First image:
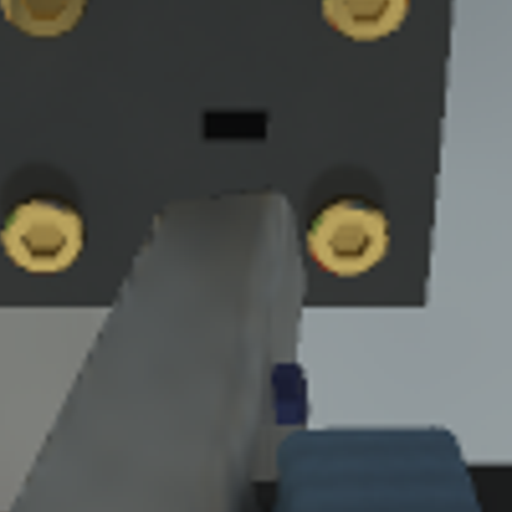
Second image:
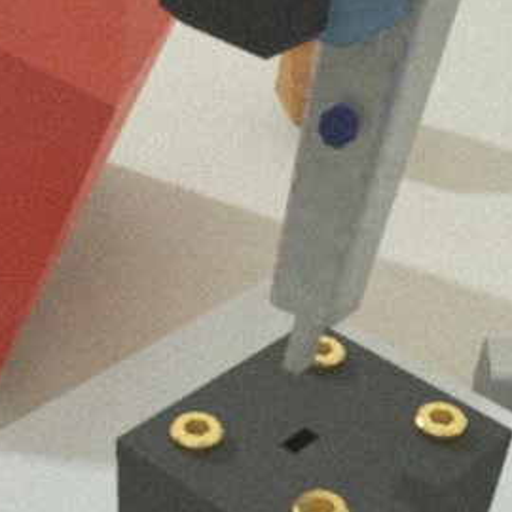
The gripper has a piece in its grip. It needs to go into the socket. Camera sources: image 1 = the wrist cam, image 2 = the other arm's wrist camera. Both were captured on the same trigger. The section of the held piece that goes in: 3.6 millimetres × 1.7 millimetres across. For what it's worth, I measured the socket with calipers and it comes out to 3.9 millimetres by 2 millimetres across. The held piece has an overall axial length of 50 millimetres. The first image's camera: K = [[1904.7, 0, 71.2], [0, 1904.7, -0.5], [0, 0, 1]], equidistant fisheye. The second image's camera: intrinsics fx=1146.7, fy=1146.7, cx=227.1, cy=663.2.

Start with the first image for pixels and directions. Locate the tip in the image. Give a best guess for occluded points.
(244, 203)
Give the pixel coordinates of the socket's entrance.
(235, 125)
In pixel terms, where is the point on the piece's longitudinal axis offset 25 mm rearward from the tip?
(176, 438)
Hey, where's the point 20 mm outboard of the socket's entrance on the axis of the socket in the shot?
(265, 282)
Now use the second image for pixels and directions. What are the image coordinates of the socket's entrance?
(300, 440)
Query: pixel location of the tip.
(298, 365)
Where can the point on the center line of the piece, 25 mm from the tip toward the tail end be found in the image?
(372, 78)
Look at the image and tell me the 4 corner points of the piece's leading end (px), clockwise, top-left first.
(282, 368), (298, 355), (314, 362), (298, 375)
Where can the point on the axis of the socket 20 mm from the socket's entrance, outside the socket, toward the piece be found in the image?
(324, 253)
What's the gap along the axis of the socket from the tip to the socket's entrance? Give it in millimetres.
8.0 mm
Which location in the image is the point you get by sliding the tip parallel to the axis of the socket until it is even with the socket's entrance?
(290, 434)
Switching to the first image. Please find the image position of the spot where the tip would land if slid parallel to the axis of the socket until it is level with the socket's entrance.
(233, 145)
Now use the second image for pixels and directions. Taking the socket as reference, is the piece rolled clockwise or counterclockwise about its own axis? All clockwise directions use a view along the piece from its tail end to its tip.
counterclockwise
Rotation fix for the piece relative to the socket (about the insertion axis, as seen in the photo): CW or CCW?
CW
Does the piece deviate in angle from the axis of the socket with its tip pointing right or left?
left
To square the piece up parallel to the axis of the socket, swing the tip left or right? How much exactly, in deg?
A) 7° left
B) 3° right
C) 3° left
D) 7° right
D
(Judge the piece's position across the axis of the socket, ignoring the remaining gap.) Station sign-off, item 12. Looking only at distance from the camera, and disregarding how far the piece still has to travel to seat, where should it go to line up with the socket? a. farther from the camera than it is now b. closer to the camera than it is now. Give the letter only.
b
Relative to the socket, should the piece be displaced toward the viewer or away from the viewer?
Toward the viewer
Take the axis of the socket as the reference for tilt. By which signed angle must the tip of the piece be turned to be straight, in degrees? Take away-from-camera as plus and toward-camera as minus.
+9°
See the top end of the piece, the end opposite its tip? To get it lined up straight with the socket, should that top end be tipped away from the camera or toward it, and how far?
Toward the camera, 9 degrees.
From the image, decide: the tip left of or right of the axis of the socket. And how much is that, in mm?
left, 1.0 mm
